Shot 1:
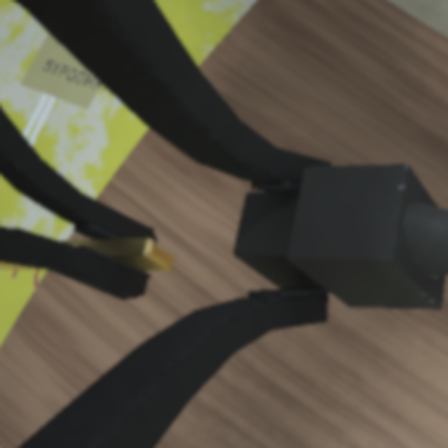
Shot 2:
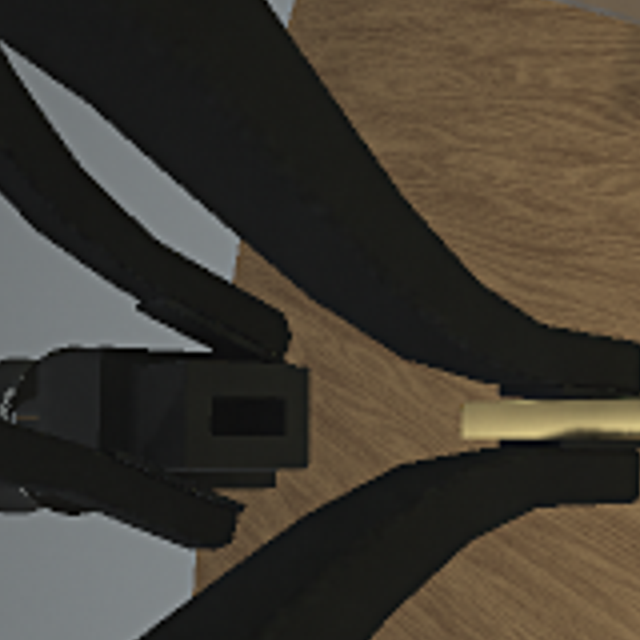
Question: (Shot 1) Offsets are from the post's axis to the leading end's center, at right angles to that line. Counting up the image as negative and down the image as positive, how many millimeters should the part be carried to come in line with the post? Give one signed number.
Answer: +2 mm
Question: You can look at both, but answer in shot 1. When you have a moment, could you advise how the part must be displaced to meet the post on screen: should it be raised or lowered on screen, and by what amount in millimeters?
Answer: Lowered, 2 mm
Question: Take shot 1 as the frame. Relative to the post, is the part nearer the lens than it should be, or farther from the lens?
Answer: Nearer
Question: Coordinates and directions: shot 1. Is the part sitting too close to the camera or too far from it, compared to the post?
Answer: Too close
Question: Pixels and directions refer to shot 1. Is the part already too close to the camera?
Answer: Yes
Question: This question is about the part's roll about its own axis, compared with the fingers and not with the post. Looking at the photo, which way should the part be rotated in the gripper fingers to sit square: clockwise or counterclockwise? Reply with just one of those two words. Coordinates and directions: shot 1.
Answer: counterclockwise
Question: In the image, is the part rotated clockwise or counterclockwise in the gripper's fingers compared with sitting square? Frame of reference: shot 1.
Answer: clockwise
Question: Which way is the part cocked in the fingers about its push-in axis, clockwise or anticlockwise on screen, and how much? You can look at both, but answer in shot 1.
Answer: clockwise, 20°
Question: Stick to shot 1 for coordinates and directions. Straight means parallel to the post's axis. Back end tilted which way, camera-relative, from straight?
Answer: Away from the camera.
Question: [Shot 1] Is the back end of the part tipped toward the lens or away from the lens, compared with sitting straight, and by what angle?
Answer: Away from the lens, 3°
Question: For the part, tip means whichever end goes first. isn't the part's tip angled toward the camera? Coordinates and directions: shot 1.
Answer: yes
